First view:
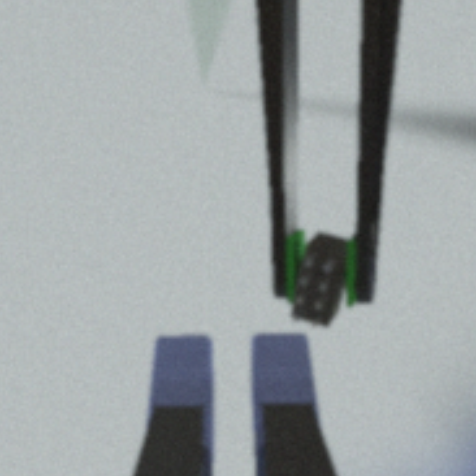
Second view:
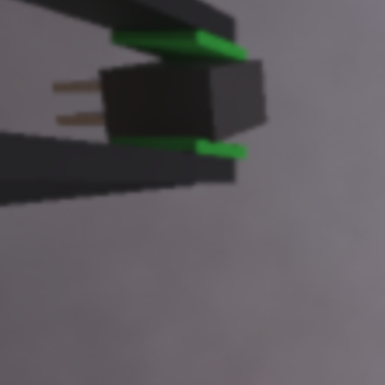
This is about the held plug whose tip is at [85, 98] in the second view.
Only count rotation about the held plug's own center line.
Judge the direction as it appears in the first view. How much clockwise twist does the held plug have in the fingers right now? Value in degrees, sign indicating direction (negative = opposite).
13

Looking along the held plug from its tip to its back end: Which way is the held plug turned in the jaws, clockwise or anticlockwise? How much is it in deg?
13° clockwise

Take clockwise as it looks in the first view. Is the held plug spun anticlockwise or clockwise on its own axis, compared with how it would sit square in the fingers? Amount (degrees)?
13° clockwise
